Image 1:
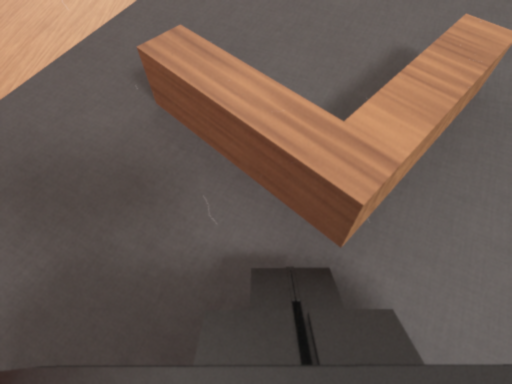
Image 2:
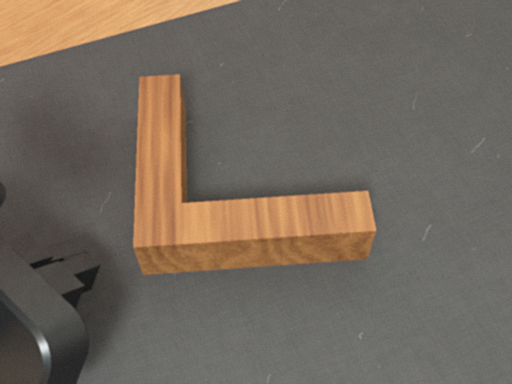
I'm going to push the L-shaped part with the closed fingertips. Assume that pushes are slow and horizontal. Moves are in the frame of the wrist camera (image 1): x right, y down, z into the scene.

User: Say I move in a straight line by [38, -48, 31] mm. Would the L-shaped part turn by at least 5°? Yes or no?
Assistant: Yes

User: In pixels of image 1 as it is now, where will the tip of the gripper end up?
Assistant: [369, 155]

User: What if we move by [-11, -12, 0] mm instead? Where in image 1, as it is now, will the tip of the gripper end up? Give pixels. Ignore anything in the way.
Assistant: [255, 253]

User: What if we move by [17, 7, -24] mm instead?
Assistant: [365, 347]

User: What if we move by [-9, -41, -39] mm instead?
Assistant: [263, 149]

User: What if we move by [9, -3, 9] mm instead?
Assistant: [311, 273]
